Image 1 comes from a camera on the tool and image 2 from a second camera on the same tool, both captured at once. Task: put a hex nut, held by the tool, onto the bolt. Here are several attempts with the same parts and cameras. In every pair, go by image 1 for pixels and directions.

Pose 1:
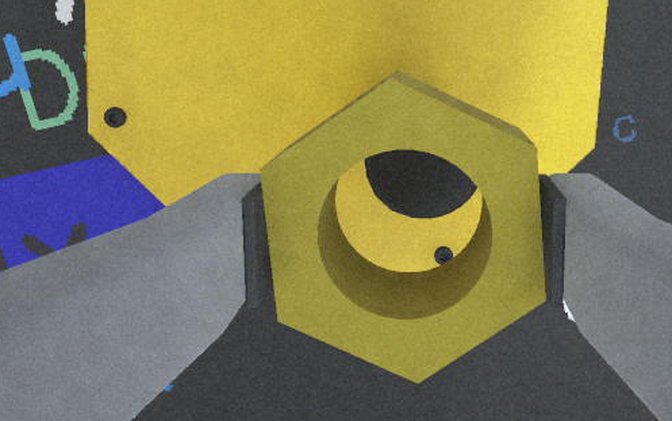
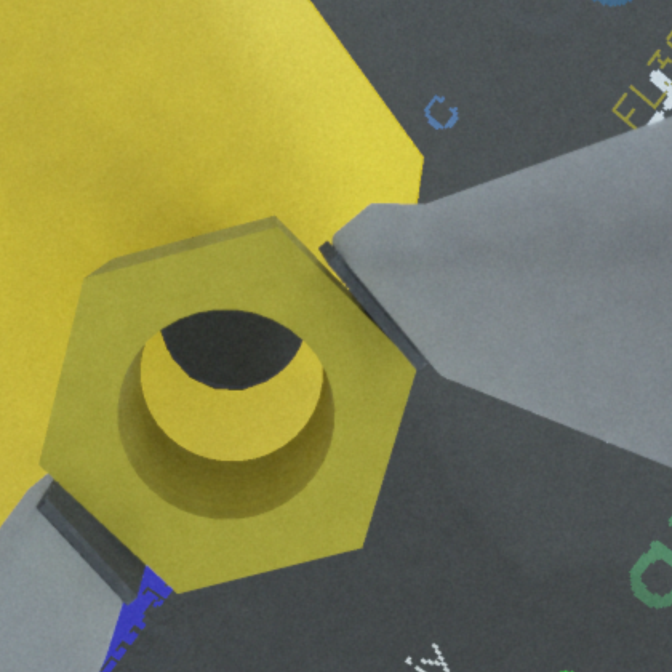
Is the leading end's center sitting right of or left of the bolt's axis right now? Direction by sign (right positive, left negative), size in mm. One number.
-5.3
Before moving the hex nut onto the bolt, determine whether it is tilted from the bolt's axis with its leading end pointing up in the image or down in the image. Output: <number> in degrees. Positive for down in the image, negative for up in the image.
1
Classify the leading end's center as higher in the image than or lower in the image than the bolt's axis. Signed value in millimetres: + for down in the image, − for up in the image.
3.4
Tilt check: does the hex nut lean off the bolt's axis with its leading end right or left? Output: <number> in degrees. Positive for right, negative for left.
7
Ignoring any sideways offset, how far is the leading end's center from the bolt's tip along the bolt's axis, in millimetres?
17.5 mm

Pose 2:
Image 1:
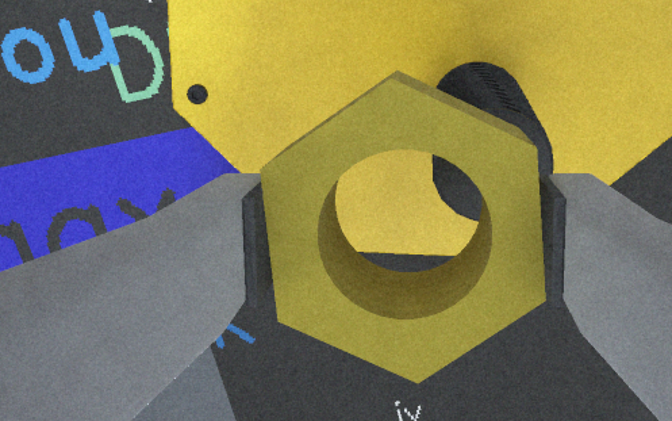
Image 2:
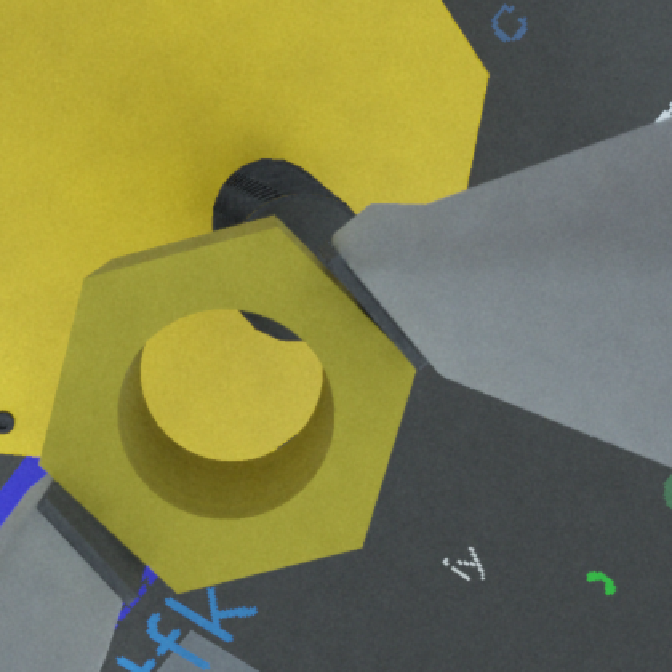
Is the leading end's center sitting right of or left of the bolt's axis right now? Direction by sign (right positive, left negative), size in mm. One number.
-15.7
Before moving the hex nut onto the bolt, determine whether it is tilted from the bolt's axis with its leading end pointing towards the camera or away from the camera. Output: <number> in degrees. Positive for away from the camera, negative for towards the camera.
8
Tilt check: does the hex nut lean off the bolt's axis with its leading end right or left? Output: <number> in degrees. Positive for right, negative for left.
-1
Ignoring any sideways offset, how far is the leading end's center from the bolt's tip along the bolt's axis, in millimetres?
16.7 mm

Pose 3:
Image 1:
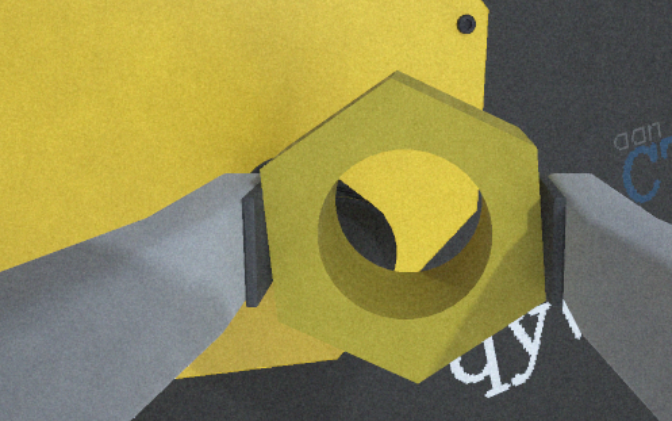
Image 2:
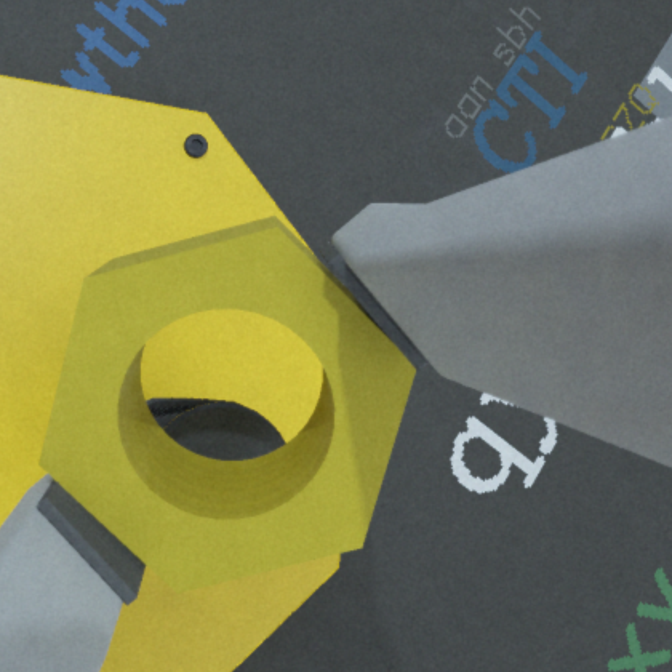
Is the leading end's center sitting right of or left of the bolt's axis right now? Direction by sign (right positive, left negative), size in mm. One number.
9.2
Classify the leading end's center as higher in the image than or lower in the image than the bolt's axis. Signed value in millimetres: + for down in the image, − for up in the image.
-12.7
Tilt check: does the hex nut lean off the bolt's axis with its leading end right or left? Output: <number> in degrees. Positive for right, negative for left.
22
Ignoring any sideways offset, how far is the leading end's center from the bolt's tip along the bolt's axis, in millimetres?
12.1 mm

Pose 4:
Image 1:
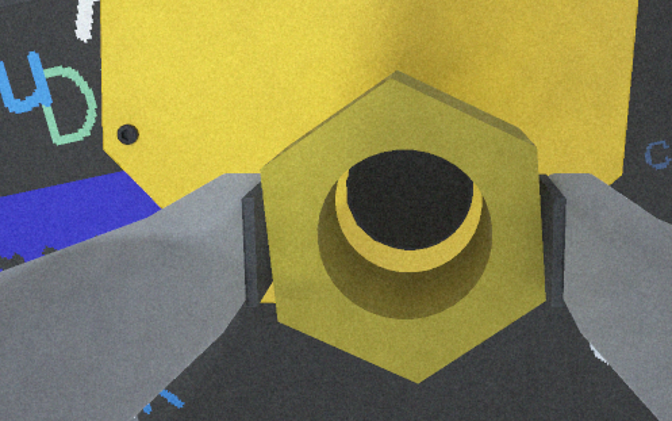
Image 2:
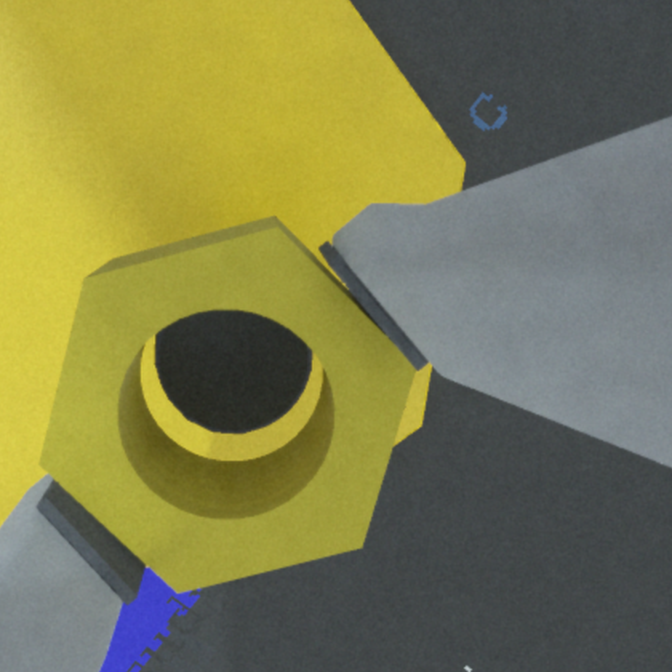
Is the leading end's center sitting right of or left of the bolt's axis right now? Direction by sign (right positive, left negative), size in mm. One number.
0.0
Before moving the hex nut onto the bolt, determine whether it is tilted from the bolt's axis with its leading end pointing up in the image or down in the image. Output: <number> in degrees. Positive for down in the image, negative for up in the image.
0
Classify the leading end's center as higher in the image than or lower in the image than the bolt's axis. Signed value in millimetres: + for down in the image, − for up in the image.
0.0
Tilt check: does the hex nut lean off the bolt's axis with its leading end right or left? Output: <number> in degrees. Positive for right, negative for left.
0
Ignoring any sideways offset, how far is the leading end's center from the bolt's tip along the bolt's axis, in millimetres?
9.4 mm

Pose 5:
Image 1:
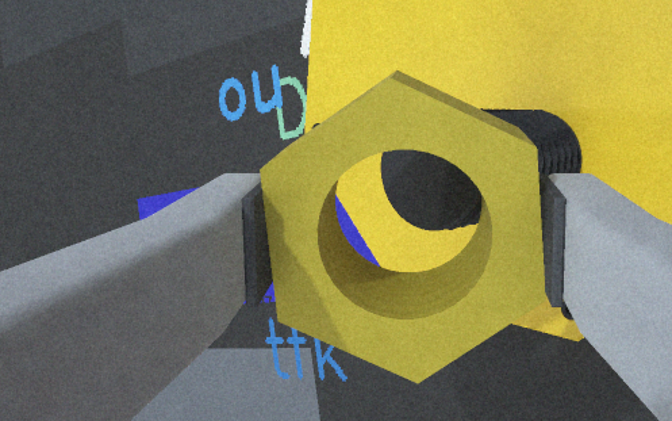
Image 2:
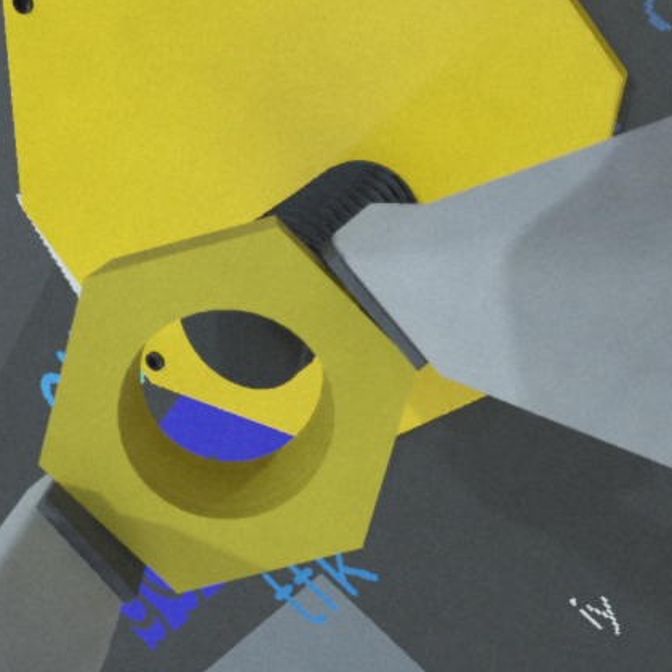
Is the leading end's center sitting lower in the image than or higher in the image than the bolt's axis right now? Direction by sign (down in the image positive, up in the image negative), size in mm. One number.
5.2
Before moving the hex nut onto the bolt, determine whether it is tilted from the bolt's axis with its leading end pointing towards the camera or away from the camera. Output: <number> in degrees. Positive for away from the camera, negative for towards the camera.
32
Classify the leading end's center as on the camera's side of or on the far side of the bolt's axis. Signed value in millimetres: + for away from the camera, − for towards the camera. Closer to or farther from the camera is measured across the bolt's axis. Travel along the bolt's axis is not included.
-4.4
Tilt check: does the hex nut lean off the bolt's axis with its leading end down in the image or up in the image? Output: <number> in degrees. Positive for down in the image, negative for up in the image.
-12
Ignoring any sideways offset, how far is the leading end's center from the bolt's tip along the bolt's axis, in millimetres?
13.5 mm
